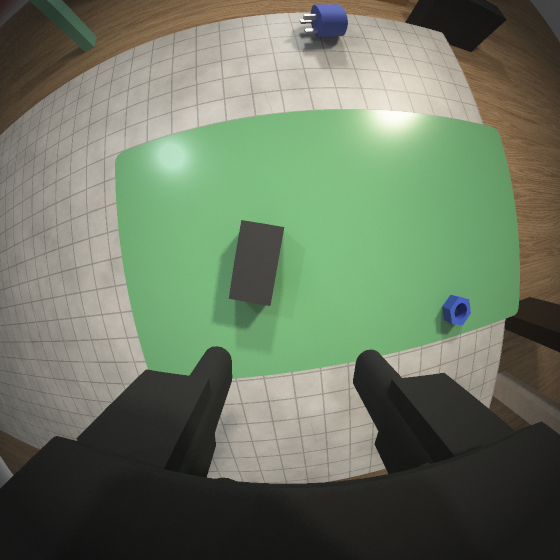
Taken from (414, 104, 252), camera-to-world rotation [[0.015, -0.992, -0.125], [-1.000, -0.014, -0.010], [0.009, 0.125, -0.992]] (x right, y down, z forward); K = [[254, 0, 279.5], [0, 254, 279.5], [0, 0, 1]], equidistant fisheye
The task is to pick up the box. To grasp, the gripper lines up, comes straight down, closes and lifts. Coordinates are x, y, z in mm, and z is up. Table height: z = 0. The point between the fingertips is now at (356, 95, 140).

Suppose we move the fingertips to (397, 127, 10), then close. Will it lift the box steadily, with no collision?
Yes
